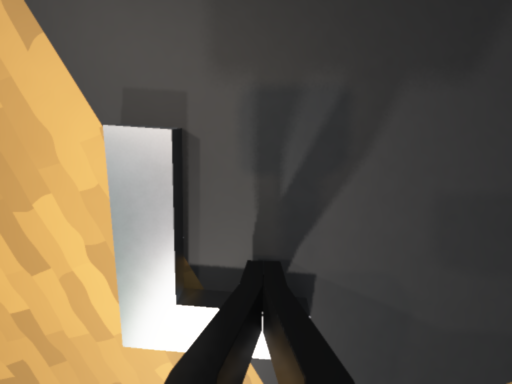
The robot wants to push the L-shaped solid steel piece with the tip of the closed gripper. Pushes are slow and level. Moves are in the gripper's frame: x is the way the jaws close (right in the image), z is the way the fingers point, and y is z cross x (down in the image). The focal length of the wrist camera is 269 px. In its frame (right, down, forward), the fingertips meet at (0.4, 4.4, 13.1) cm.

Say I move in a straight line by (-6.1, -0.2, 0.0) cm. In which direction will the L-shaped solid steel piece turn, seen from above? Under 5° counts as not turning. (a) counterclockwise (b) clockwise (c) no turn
c

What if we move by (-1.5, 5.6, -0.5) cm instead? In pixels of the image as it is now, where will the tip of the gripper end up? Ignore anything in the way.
(233, 378)

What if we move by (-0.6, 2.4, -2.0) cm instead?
(247, 355)
